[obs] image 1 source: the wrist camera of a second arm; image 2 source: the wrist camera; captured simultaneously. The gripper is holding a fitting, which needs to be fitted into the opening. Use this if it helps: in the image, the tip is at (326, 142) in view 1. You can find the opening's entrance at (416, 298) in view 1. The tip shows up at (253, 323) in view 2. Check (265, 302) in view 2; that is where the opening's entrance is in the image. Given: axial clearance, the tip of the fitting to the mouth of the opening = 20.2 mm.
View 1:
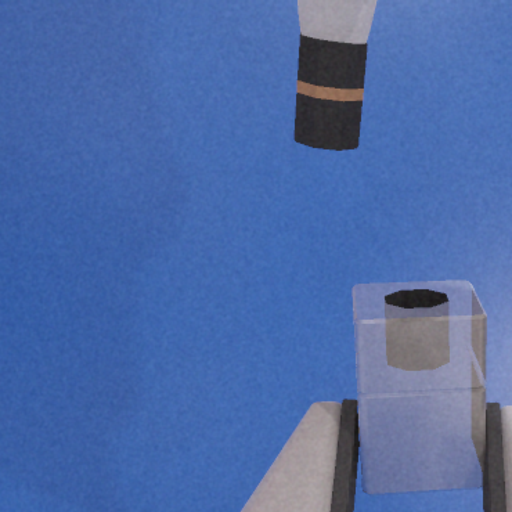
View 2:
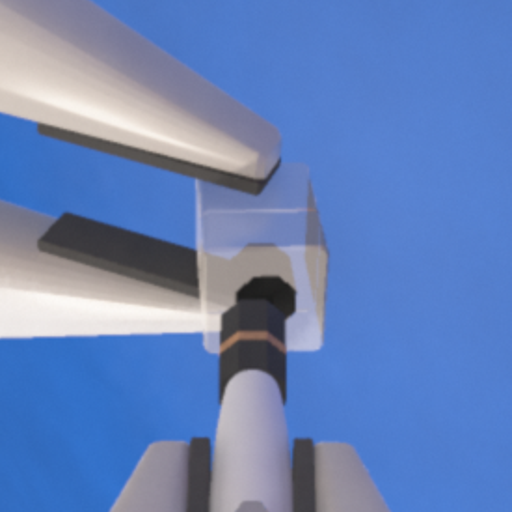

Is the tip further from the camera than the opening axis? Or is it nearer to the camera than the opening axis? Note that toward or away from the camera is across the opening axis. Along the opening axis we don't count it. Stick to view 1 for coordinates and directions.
nearer

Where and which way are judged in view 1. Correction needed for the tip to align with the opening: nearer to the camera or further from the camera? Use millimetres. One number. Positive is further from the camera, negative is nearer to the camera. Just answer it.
3.7

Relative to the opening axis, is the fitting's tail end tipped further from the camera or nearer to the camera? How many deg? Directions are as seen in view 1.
nearer, 4°

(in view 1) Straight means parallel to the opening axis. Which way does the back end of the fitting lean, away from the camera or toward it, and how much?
Toward the camera, 4 degrees.

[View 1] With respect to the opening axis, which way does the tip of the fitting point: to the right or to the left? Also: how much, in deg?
left, 8°

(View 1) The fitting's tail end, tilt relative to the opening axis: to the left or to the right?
right
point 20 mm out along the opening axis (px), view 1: (412, 139)
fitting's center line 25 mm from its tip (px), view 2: (251, 490)
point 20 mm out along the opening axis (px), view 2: (280, 393)
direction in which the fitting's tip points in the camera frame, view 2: [-0.01, -0.74, 0.67]
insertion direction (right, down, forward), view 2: [-0.10, -0.64, 0.76]
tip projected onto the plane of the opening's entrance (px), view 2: (240, 234)
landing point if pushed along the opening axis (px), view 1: (335, 309)

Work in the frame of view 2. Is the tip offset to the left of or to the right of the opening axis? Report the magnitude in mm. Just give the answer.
left, 1.9 mm
